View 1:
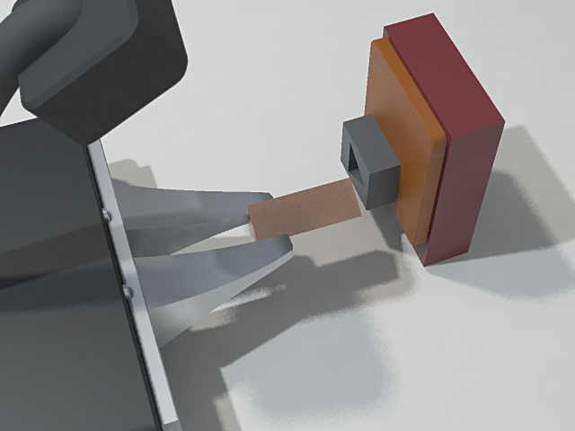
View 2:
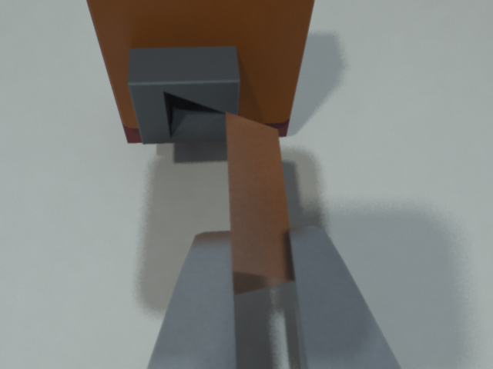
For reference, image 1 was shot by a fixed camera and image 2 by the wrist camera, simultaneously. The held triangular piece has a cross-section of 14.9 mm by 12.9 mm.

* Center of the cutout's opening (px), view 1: (354, 166)
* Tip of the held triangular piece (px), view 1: (353, 198)
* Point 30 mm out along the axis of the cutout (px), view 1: (280, 189)
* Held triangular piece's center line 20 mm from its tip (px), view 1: (302, 212)
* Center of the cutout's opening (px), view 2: (187, 115)
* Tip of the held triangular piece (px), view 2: (243, 130)
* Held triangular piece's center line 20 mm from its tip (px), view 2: (248, 199)
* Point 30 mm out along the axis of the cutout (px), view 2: (191, 219)
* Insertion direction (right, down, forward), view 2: [-0.10, -0.85, 0.52]
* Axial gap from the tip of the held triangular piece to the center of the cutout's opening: 6.2 mm
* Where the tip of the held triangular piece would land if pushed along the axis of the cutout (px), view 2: (241, 112)
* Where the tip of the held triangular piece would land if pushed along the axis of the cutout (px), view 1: (369, 193)
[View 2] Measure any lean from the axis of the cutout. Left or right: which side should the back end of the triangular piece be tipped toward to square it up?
Right
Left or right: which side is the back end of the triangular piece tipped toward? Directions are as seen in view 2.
Left
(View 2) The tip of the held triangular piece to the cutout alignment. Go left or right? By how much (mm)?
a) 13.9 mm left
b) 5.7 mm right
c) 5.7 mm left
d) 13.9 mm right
a
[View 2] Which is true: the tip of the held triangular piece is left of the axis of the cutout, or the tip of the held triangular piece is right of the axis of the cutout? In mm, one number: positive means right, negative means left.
13.9
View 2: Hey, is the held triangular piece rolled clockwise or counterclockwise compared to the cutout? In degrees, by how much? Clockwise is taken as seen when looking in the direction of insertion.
3° counterclockwise
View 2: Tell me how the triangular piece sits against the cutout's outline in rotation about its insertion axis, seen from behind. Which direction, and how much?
Counterclockwise, 3 degrees
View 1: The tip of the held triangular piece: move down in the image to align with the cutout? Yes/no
No
